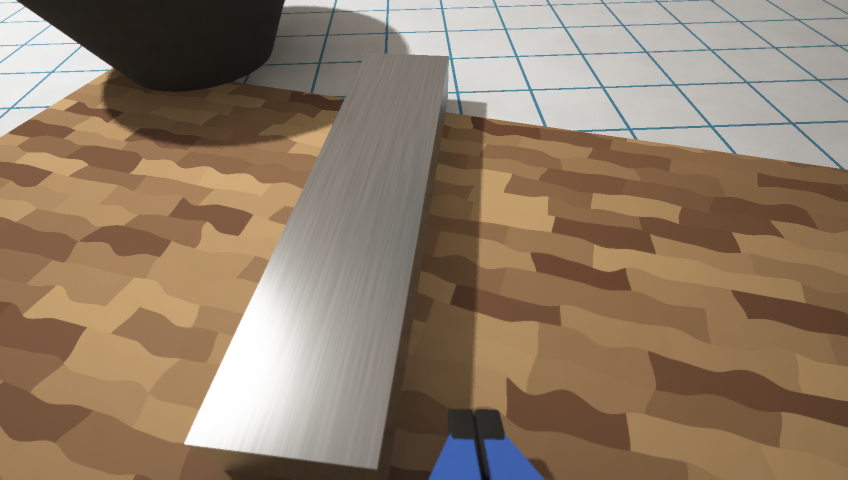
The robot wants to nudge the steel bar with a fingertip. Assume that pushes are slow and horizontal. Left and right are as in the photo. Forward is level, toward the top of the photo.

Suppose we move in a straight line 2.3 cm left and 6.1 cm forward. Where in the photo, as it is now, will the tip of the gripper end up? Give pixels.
(391, 243)

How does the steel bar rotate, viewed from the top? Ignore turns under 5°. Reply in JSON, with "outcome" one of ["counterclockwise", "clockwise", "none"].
{"outcome": "clockwise"}

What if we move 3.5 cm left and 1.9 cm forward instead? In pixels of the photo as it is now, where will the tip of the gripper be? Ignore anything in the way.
(341, 357)

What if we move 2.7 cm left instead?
(366, 429)
